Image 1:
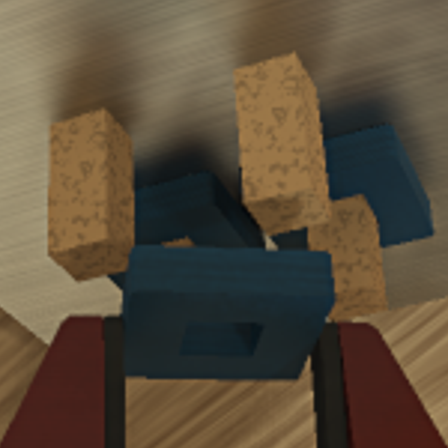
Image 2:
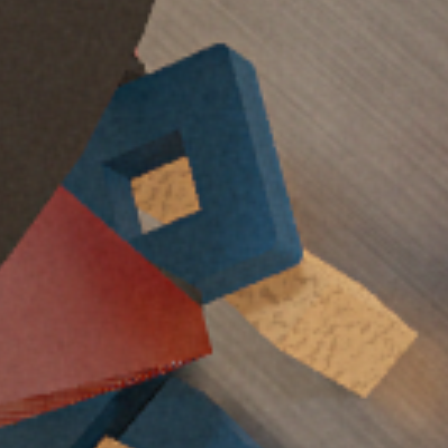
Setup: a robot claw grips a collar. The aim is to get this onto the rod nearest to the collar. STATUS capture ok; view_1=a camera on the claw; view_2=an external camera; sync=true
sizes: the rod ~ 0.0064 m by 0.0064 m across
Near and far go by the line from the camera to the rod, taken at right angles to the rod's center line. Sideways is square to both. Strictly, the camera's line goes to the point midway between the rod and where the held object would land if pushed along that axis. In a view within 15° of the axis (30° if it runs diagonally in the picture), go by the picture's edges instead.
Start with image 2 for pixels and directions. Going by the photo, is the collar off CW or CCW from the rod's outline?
It's off 30° CW.

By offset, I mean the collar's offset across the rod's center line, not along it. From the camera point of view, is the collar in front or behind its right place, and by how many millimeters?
Behind, 7 mm

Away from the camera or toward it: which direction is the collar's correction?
Toward the camera.

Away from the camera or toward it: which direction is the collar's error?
Away from the camera.

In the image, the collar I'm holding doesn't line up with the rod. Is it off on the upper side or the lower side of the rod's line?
upper

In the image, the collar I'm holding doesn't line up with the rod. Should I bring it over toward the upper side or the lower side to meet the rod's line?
lower
